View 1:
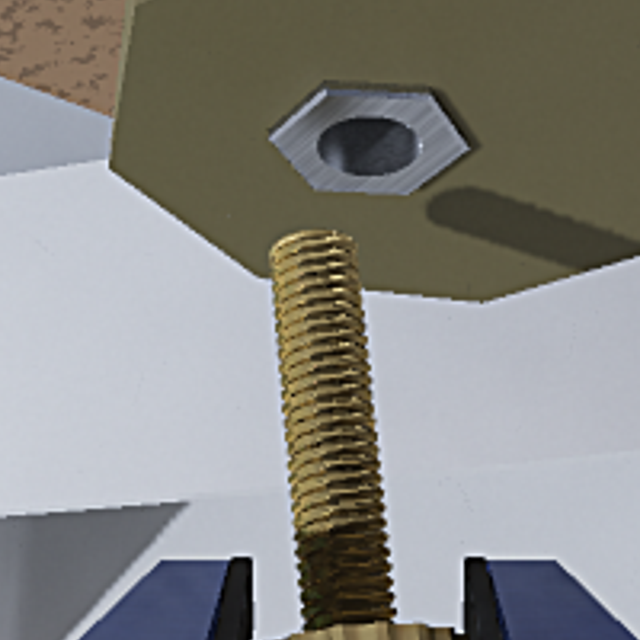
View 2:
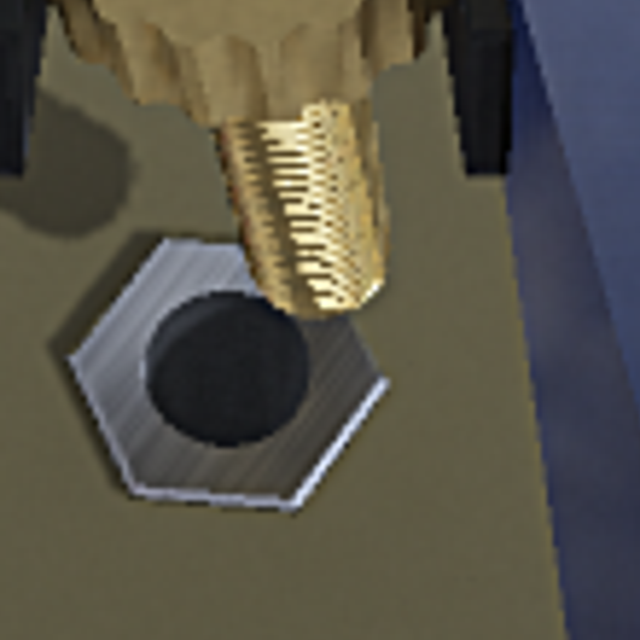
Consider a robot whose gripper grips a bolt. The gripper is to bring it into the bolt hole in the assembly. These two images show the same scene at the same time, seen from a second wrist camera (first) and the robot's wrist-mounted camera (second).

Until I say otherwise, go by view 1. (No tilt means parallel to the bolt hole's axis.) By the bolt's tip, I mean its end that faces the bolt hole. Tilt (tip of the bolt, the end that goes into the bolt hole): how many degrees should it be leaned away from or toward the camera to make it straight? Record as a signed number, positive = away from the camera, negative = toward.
3°
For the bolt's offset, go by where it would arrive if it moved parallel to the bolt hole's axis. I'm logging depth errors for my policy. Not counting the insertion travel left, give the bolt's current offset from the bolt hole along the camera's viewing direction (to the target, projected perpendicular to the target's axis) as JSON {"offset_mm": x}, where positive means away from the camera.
{"offset_mm": 4}
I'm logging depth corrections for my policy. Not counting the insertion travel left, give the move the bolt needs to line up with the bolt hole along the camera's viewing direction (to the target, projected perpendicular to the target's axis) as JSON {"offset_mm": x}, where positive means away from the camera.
{"offset_mm": -4}
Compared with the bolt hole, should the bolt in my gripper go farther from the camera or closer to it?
It should go closer to the camera.
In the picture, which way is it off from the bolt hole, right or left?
left
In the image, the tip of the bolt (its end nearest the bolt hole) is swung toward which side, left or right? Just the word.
left
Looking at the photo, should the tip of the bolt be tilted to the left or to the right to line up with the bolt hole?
To the right.
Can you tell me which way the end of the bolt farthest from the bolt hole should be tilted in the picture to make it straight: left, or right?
Left
